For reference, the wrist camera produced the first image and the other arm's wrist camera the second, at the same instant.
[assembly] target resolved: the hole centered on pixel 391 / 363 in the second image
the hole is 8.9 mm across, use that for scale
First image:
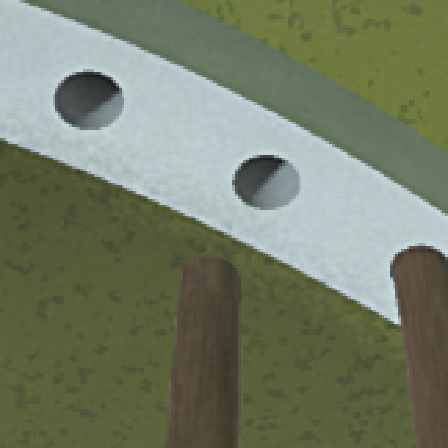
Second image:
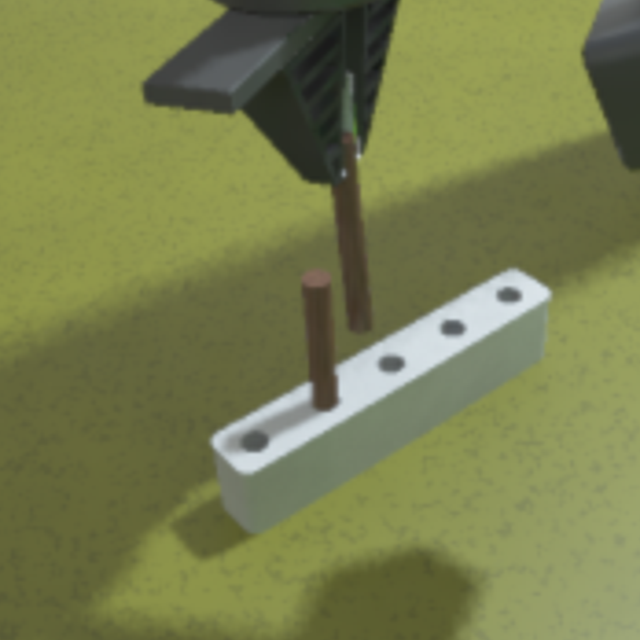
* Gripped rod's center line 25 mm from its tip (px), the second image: (353, 261)
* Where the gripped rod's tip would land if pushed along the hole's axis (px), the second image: (361, 341)
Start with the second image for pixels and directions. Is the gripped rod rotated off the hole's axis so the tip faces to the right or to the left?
Right
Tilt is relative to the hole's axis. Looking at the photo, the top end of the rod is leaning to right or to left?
left
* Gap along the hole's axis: 6.3 mm
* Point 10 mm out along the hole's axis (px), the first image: (265, 219)
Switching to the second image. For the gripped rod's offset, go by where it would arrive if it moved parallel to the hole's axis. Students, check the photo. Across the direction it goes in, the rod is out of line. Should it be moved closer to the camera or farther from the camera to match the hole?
Closer
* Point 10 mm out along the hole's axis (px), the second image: (390, 338)
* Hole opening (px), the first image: (266, 182)
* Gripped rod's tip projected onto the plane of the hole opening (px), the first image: (212, 255)
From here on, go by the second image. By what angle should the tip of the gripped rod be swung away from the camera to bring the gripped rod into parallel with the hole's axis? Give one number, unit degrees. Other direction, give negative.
-1
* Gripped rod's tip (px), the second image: (360, 325)
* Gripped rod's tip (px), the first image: (209, 279)
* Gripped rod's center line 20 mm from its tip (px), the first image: (205, 376)
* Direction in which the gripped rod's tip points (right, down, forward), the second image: [0.14, 0.76, 0.64]
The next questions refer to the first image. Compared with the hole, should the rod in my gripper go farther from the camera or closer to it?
It should go closer to the camera.
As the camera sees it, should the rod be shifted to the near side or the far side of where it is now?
the near side
